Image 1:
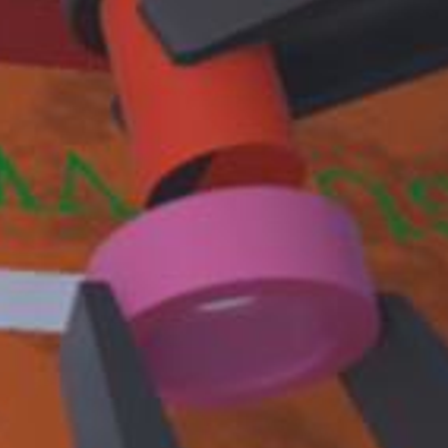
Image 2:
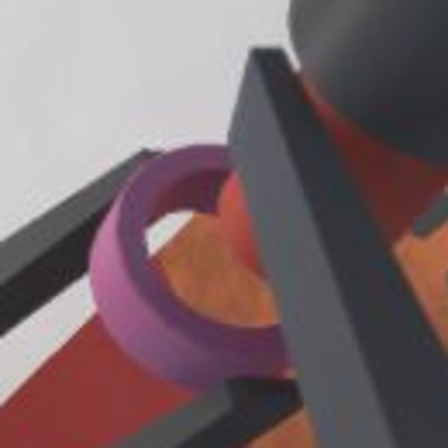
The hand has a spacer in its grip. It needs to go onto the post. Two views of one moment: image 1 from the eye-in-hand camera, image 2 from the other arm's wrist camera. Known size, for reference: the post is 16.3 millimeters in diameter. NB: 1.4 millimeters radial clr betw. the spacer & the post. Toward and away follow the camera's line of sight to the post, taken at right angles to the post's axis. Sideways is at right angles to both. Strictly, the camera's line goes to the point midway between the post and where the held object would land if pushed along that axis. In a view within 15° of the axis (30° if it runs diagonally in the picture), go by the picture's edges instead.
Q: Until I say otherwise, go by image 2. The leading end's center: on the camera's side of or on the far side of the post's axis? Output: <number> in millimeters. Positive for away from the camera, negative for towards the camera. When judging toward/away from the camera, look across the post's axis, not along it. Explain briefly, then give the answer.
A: Image 2: leading end at [234, 245], post at [299, 225]
Image 1: leading end at [216, 261], post at [224, 191]
Let g be the gap along the axis, d the offset away from image 2's camera, and s the offset to the right in image 2
s ≈ -4.0 mm
In image 2 it looks 5.6 mm out along the axis: 0.63 g - 0.78 d - 0.02 s = 5.6
In image 1 it looks 6.6 mm out along the axis: 0.84 g + 0.19 d + 0.52 s = 6.6
Solving: g = 10.1 mm, d = 1.1 mm
Answer: 1.1
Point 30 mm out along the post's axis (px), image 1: [292, 442]
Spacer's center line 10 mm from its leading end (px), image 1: [233, 345]
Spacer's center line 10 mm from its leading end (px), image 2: [203, 285]
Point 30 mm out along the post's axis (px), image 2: [202, 354]
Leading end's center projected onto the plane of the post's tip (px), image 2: [269, 195]
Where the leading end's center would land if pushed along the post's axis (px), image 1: [196, 181]
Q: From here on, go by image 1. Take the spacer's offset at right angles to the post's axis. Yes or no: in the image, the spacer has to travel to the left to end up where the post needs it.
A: No
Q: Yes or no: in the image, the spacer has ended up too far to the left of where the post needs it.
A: Yes
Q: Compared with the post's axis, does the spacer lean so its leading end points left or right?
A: Right
